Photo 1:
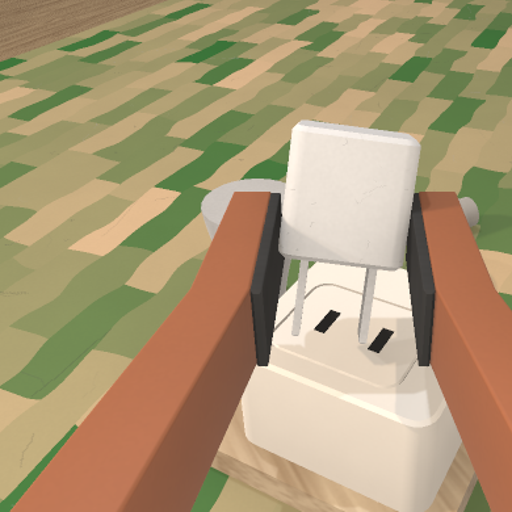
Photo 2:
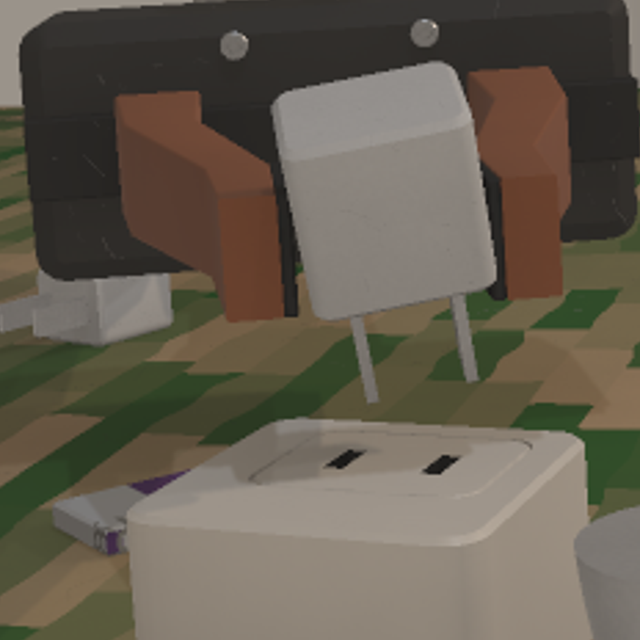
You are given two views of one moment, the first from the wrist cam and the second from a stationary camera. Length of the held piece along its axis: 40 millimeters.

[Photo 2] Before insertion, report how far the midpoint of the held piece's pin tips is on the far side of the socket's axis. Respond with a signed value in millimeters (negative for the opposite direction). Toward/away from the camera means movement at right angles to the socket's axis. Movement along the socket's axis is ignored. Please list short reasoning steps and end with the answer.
Photo 2: bottom at x=420, y=380, socket at x=392, y=462
Photo 1: bottom at x=329, y=334, socket at x=353, y=330
Let g be the gap along the axis, d the offset away from photo 2's camera, and s the offset to the right in photo 2
s ≈ 4.0 mm
In photo 2 it looks 10.0 mm out along the axis: 0.96 g + 0.28 d = 10.0
In photo 1 it looks -0.7 mm out along the axis: 0.76 g - 0.65 d + 0.05 s = -0.7
Solving: g = 7.5 mm, d = 10.1 mm
Answer: +10.1

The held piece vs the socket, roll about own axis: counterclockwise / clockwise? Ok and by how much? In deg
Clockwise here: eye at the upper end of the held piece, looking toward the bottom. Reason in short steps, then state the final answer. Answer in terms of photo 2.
Across its bottom, its midline runs from x=365, y=391 to x=474, y=368
Matched to the socket, that would run from x=368, y=376 to x=472, y=384
So it's rolled about 28° counterclockwise
Answer: 28 degrees counterclockwise

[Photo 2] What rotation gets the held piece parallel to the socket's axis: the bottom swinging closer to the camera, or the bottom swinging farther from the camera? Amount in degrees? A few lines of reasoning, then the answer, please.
If it were straight, the held piece would be seen about 76° from end-on
It's seen about 56° from end-on
Its upper end leans 76 - 56 = 20° closer to the camera, so its bottom points farther from the camera
Answer: 20 degrees closer

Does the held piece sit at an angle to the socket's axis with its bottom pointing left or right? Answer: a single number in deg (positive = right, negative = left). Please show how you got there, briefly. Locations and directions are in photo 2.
Bottom at x=420, y=380
30 mm back along its center line: x=381, y=175
If it were straight, that would be at x=405, y=145
The difference has a component of 26.1 px left
At about 8.2 px/mm, that's 26.1 / 8.2 = 3.2 mm
Its upper end leans asin(3.2 / 30) = 6° that way, so its bottom points right
Answer: +6

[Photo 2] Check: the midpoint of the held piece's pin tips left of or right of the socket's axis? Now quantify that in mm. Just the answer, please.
4.0 mm right

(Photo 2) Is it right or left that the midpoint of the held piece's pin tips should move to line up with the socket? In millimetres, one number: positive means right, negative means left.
-4.0
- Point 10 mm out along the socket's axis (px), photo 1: x=353, y=292
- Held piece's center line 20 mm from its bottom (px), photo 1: x=342, y=233
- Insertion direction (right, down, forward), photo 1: [0.00, 0.87, 0.50]
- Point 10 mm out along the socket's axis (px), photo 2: x=387, y=382
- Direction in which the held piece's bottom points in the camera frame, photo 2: [0.15, 0.87, 0.47]
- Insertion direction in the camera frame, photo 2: [0.06, 0.99, 0.13]
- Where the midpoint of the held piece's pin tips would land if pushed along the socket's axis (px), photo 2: x=423, y=437
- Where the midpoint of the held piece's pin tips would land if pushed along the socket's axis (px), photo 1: x=329, y=363
